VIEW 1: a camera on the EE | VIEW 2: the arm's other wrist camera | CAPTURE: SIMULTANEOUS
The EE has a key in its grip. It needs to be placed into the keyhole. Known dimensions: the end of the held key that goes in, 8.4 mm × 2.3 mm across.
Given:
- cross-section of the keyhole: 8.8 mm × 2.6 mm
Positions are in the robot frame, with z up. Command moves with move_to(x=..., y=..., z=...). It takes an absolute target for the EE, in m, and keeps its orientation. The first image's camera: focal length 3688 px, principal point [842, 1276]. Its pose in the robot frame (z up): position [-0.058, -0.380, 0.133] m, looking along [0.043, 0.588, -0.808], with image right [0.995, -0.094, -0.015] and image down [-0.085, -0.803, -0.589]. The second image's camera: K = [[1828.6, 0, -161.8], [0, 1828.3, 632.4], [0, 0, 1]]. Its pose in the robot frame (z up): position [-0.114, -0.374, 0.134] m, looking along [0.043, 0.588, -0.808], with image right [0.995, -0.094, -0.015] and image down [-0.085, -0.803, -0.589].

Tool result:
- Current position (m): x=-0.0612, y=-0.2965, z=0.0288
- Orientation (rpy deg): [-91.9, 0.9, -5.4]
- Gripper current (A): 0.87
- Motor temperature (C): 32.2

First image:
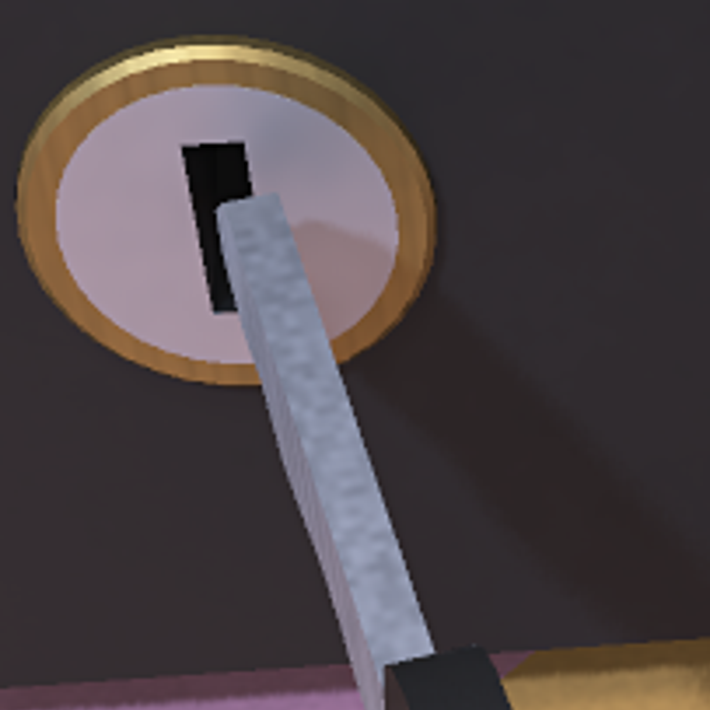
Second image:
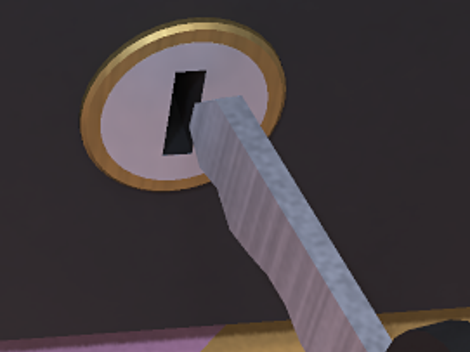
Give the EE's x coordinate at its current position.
-0.0612

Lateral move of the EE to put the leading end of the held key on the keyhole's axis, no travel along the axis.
move_to(x=-0.0623, y=-0.2965, z=0.0270)
